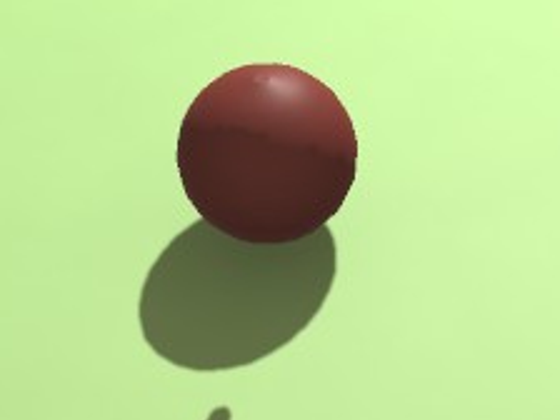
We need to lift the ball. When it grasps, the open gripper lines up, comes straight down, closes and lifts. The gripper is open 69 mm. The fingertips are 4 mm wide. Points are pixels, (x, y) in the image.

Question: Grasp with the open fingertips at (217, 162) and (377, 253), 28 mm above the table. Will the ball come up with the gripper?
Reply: No.
